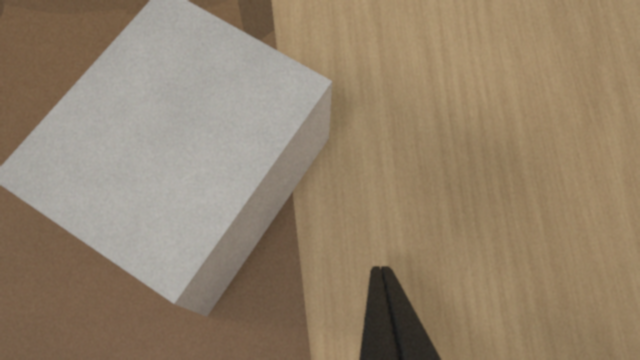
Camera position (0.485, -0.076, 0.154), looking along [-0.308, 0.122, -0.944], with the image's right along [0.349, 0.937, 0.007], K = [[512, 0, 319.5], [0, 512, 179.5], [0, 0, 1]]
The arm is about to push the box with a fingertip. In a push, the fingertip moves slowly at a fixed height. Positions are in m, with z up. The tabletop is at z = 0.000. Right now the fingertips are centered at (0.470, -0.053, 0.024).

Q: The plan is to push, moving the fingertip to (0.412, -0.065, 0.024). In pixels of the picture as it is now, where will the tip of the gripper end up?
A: (266, 93)

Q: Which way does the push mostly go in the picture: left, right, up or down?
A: up

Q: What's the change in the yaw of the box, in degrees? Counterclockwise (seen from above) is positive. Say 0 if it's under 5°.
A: 23
